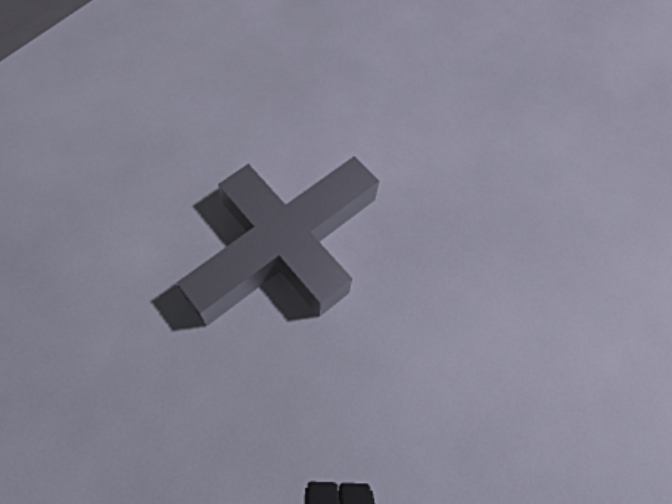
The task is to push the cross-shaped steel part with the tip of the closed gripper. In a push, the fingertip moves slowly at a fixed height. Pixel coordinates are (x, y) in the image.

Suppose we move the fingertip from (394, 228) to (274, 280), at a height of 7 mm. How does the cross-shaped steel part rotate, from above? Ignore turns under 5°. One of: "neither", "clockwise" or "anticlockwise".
clockwise
